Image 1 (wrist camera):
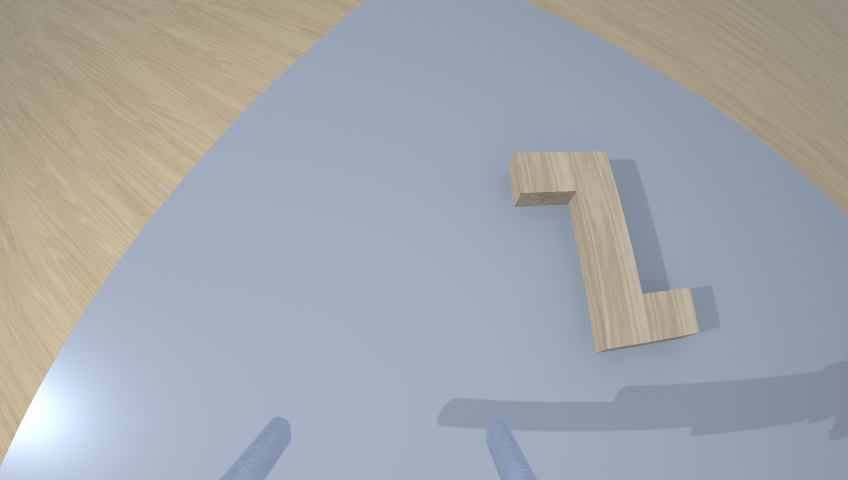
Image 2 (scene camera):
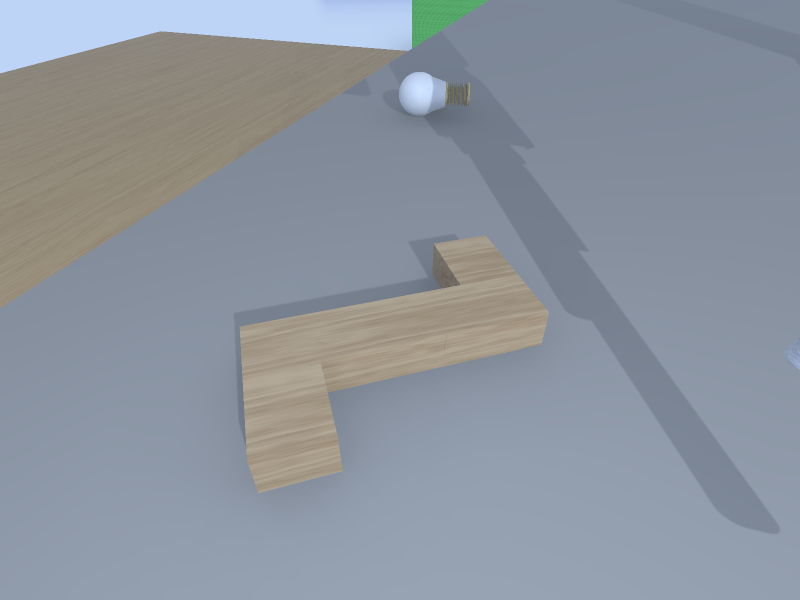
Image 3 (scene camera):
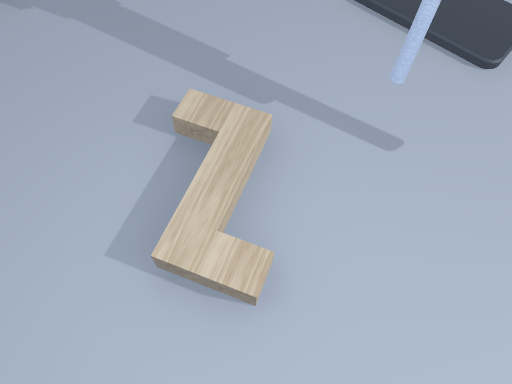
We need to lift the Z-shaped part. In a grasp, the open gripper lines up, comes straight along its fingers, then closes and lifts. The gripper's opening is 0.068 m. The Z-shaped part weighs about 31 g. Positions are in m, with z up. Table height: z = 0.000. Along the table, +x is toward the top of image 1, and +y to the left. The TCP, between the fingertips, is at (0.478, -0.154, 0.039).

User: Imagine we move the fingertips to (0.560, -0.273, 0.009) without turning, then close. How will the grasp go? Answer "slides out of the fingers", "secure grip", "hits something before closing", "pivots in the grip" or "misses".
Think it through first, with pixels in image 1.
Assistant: Open fingertips: (576, 244) and (691, 243)
Their height above the table: 0.009 m
Way in: clear.
The fingers overlap it by 0.009 m from their tips.
Width at the pads: 0.022 m
Once gripped, the pads press on it head-on.
Weight: about 31 g
Center of mass: (603, 246)
The pads can hold that.
Answer: secure grip
